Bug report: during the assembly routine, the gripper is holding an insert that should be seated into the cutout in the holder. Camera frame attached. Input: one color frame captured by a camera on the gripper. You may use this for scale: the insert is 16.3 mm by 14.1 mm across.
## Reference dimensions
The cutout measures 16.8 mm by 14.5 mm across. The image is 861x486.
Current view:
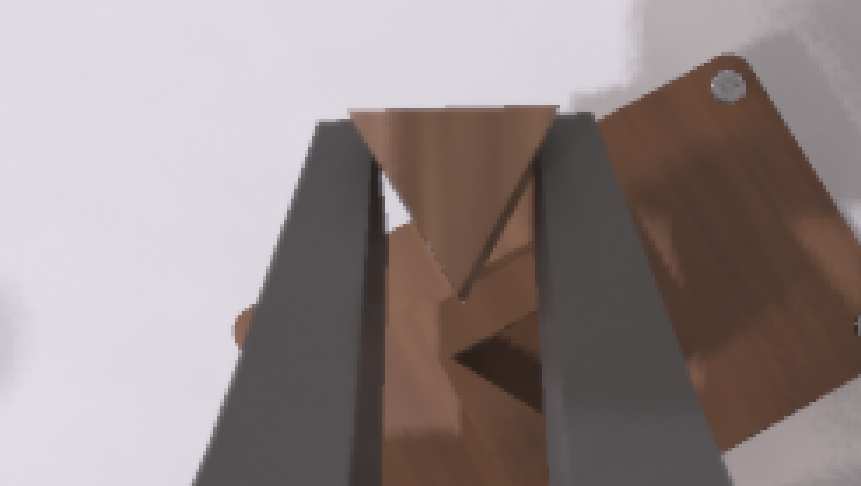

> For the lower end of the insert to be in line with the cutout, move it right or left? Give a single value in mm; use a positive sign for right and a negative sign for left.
8.1
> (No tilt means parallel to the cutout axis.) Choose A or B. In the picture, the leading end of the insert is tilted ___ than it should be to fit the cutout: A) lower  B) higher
B
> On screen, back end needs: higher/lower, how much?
Higher, 4°
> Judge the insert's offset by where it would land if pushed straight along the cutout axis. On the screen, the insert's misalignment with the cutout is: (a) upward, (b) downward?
(a) upward
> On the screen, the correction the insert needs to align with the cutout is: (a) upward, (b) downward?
(b) downward
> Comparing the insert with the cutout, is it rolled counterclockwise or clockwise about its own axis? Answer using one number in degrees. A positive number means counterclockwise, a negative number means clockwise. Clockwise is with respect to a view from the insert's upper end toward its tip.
-27
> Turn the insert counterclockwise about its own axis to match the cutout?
Yes
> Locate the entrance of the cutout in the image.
(534,359)
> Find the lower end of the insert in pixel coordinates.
(461,211)
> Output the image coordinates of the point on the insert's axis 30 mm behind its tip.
(455,170)
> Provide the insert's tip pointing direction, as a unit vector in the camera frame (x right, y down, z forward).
[0.01, 0.12, 0.99]
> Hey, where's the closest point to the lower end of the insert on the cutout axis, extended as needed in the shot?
(543,349)
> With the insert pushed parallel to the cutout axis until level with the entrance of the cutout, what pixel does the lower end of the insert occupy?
(463,239)
